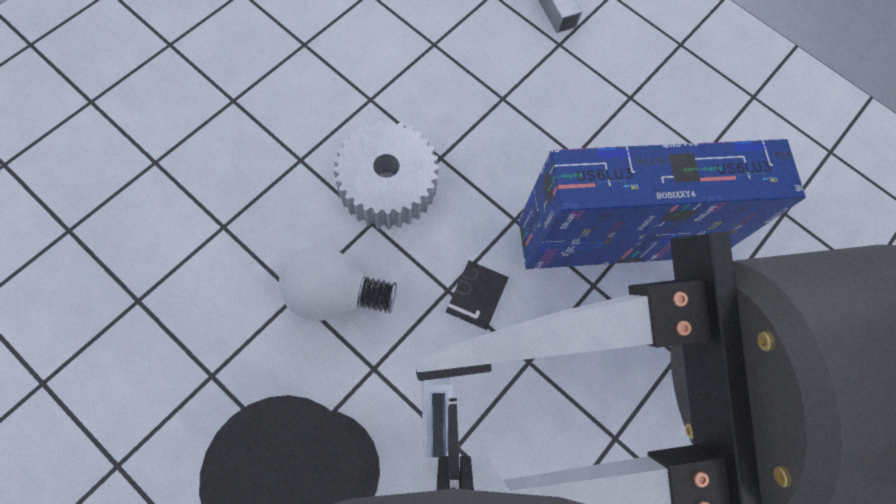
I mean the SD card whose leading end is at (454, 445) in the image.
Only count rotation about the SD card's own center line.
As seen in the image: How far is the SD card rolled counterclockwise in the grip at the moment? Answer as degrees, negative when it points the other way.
1.7

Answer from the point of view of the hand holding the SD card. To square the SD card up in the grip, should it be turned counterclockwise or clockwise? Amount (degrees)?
1.7° clockwise
